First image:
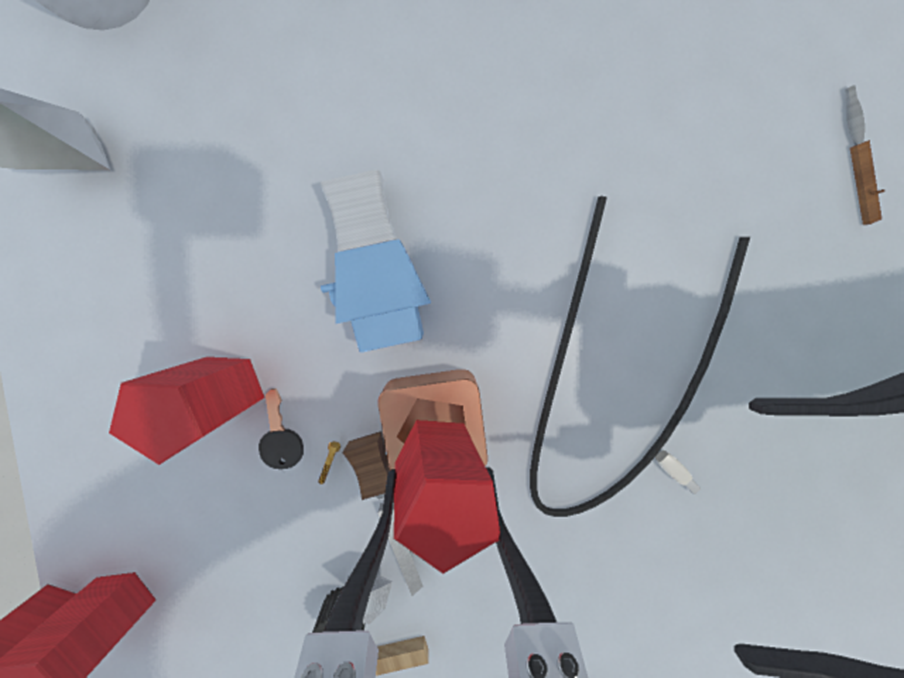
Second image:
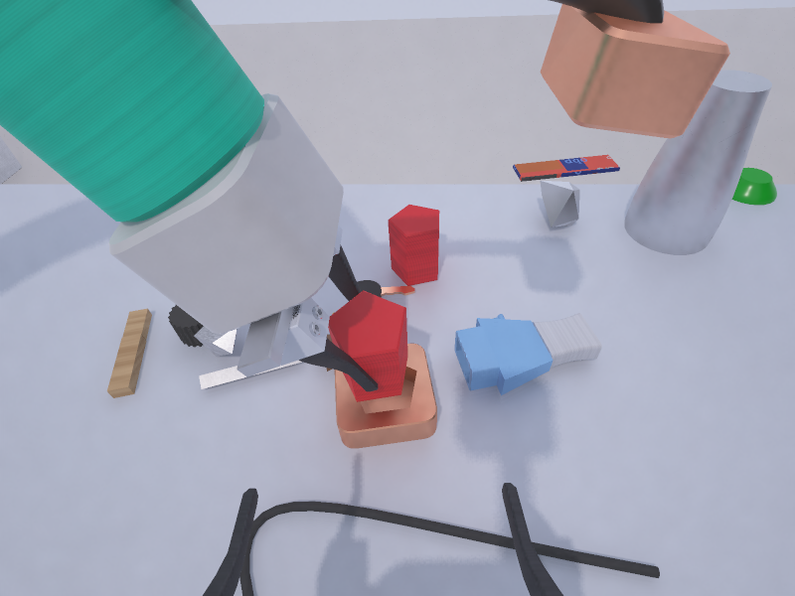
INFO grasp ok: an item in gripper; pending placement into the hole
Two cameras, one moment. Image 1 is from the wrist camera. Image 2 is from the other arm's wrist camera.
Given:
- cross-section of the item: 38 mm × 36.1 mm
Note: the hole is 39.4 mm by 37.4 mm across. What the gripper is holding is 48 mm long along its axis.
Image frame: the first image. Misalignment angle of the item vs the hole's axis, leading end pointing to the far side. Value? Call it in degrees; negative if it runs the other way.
1
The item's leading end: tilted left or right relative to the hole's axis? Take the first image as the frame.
Left
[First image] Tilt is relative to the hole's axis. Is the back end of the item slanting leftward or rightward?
It slants rightward.
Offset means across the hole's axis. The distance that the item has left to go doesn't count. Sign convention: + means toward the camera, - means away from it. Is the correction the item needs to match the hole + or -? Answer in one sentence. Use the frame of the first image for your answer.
The correction is +.
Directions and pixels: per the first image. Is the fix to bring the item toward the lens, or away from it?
Toward the lens, 4 mm.
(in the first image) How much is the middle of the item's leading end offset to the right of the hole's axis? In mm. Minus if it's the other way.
1
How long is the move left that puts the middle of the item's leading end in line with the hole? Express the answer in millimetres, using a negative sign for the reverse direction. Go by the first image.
1
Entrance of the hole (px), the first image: (434, 431)
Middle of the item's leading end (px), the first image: (435, 451)
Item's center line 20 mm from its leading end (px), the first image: (440, 475)
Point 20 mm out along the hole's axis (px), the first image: (434, 451)
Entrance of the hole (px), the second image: (384, 384)
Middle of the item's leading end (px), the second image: (375, 371)
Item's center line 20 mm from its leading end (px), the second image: (372, 353)
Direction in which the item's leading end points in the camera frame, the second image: [0.04, 0.59, 0.80]
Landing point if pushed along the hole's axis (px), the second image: (377, 385)
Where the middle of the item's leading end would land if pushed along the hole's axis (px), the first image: (435, 438)
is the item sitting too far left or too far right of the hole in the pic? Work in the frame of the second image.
too far left
